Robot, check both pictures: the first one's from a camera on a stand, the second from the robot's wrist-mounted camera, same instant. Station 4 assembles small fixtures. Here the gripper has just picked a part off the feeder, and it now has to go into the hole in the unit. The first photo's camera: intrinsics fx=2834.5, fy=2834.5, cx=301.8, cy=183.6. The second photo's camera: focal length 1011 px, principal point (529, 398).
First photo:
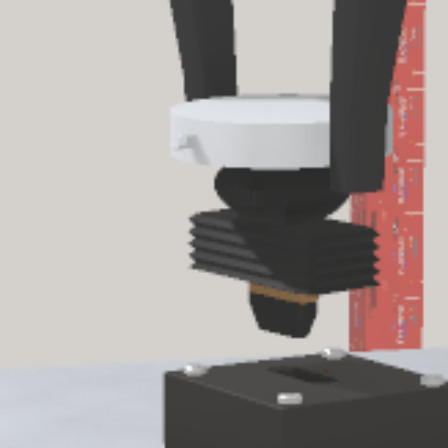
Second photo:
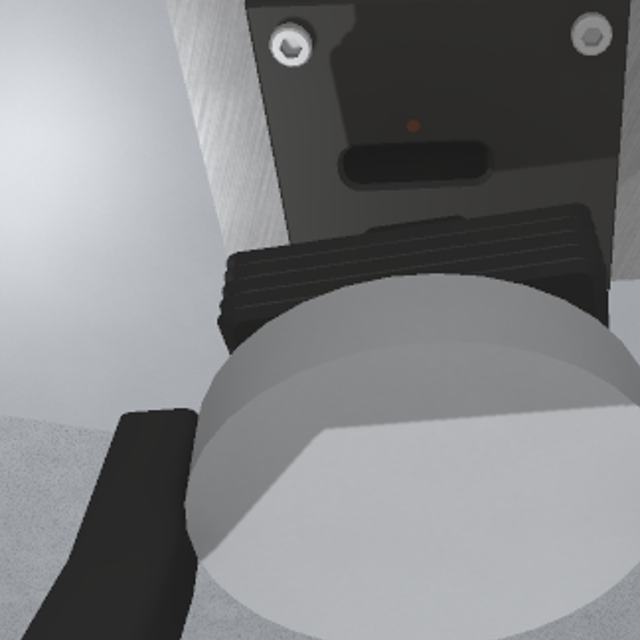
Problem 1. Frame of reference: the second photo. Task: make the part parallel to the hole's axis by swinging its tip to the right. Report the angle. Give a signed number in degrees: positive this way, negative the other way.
1

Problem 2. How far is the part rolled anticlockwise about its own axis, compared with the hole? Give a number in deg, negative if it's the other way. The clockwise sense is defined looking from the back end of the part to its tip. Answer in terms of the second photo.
6

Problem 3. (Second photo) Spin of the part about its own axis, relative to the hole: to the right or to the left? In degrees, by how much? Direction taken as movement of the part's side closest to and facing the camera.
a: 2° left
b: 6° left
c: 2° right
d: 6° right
b

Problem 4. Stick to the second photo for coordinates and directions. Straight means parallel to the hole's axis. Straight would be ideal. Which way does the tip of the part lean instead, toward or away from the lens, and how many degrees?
Toward the lens, 2°

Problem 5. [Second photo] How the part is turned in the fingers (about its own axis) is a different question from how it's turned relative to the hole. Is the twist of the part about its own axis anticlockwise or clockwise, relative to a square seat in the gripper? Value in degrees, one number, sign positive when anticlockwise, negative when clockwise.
6

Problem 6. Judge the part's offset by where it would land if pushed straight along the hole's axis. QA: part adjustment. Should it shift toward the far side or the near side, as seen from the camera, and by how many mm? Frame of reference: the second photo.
Near side, 5.1 mm

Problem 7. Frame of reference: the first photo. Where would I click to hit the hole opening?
(302, 374)

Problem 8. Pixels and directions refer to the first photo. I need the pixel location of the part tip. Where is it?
(283, 332)

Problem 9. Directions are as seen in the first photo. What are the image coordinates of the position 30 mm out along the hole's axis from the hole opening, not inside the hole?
(302, 251)

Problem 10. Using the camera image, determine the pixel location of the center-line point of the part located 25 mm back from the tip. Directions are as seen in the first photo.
(282, 229)

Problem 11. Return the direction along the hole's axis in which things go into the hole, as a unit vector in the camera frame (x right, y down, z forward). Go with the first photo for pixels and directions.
[0.00, 0.99, 0.12]

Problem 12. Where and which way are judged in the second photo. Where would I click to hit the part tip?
(416, 233)

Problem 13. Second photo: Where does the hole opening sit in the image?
(416, 165)

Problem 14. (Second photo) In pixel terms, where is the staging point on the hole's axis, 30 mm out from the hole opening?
(419, 282)

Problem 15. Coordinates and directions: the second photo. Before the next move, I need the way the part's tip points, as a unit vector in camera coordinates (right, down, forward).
[-0.12, -0.70, 0.70]

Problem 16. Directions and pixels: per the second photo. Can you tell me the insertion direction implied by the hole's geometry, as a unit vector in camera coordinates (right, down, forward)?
[-0.09, -0.68, 0.73]

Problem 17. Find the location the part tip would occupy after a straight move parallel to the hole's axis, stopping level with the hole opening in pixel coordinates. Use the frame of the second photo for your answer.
(415, 194)

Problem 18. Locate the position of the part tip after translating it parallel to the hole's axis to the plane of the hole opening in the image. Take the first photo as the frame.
(283, 376)
